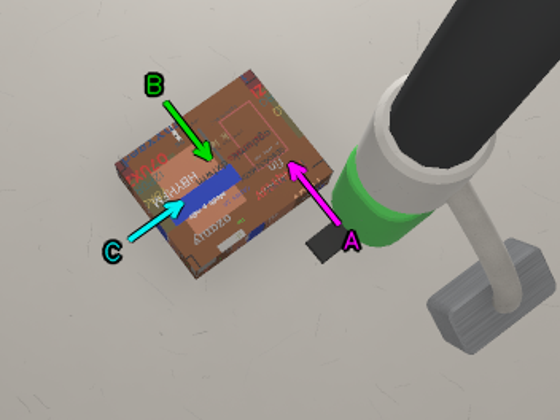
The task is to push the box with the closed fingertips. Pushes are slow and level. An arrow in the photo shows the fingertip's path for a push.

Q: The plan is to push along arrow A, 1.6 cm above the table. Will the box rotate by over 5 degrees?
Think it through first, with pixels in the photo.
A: The push goes from (338, 223) to (291, 164).
In the photo, it goes mostly up.
The center of mass is at (223, 174).
The push's line passes right of the center of mass.
Pushing up, right of the center of mass, turns it counterclockwise.
Answer: Yes.
